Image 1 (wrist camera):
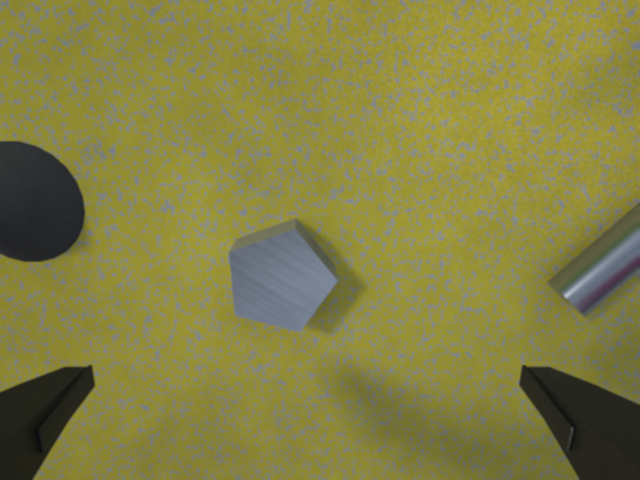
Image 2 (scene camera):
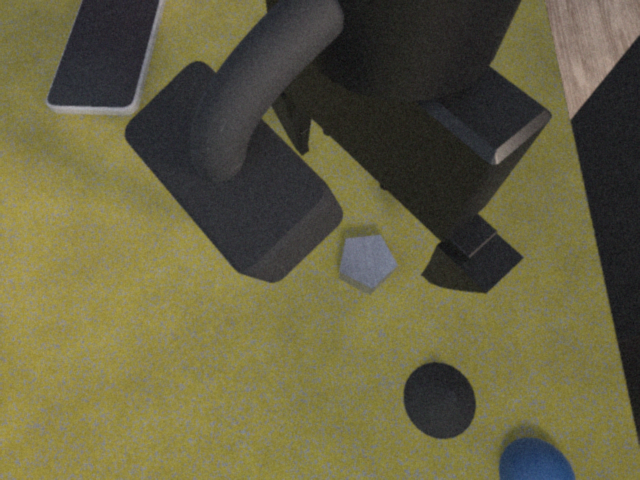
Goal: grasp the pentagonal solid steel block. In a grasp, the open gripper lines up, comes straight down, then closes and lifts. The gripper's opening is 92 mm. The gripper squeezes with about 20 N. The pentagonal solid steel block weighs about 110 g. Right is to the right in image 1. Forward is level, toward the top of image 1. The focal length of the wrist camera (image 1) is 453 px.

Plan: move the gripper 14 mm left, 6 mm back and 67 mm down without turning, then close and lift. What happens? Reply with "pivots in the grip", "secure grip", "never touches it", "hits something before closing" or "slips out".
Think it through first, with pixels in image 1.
Open fingertips: (141, 282) and (397, 282)
Their height above the table: 6 mm
Way in: clear.
The fingers overlap it by 9 mm from their tips.
Width at the pads: 33 mm
Once gripped, the pads press on it about 20° from head-on.
Weight: about 110 g
Center of mass: (280, 275), 4 mm horizontally from the middle of where it's gripped
The pads can hold that.
Answer: secure grip
